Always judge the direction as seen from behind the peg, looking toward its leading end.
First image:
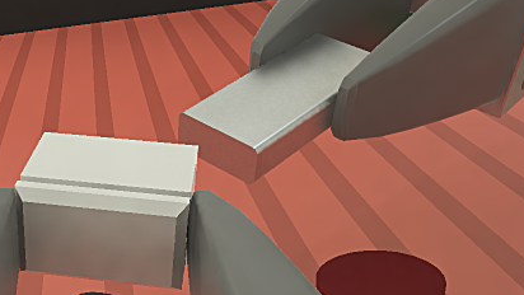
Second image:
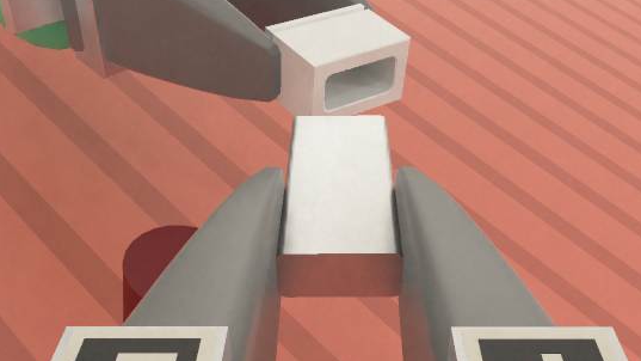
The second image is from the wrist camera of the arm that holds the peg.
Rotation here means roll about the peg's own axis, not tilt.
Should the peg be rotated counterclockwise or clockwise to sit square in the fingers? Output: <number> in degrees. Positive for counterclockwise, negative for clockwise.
0
